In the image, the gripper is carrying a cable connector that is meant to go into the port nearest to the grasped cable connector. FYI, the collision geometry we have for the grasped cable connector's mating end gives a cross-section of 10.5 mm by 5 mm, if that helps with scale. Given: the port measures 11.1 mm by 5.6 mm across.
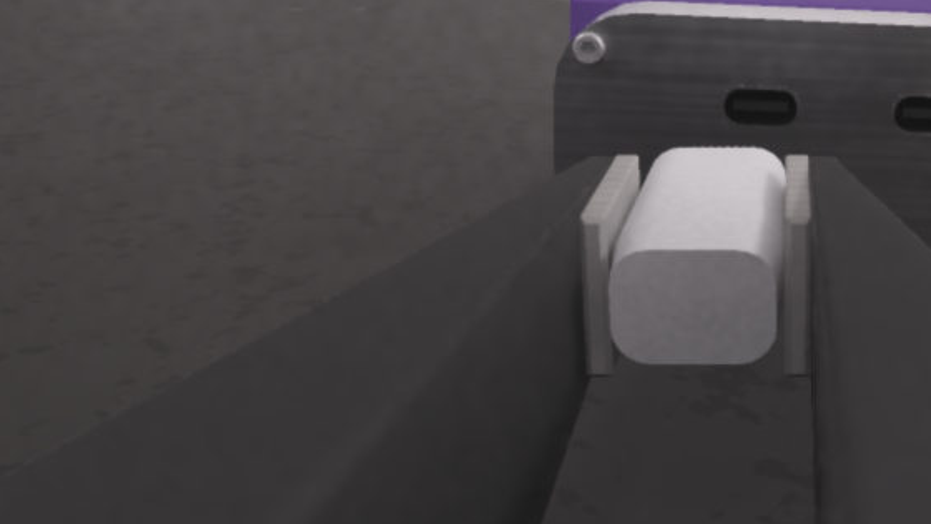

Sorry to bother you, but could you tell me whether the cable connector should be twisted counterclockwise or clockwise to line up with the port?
Clockwise
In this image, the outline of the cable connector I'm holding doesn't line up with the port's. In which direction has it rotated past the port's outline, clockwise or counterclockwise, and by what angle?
Counterclockwise, 3°.
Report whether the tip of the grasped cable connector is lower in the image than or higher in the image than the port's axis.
higher
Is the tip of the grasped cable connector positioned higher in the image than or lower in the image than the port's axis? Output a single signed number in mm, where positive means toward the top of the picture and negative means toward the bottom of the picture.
3.3
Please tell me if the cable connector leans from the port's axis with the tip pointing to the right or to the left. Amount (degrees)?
0°
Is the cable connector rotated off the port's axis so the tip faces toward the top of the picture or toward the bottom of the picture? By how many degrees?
0°
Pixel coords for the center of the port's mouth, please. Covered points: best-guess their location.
(760, 107)
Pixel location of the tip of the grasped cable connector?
(724, 167)
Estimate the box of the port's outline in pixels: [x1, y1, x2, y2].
[724, 88, 796, 125]
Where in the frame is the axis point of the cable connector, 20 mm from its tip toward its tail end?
(710, 231)
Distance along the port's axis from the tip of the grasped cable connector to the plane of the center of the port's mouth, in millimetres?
Unclear when looking along the axis: probably 32 to 49 mm. A side view would settle it.
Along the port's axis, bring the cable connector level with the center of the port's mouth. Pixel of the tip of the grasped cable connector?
(742, 86)
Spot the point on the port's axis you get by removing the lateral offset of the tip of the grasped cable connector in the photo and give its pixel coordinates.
(749, 196)
